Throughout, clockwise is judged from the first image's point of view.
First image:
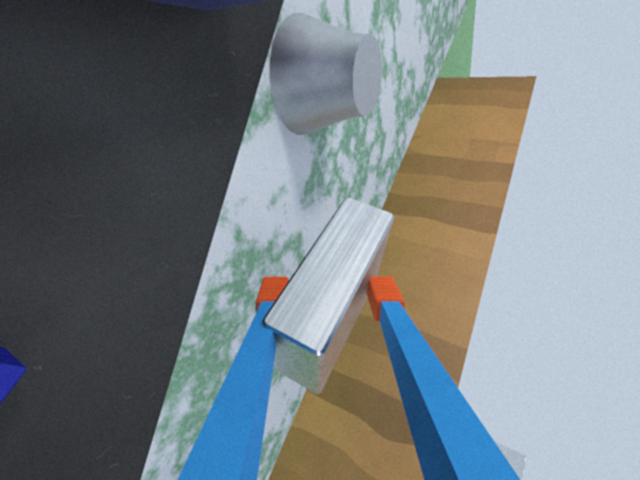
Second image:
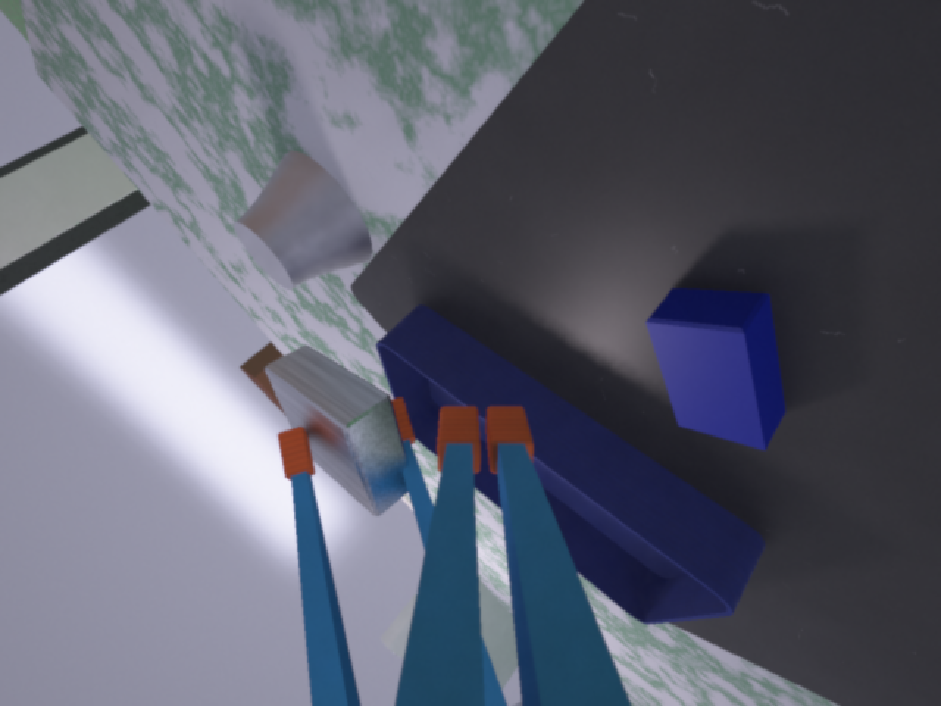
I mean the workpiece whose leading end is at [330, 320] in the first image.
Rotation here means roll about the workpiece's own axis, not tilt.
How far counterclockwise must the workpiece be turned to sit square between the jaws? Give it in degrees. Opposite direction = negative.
28.4
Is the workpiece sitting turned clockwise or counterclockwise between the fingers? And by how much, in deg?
clockwise, 28.4°
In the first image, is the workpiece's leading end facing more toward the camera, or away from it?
away
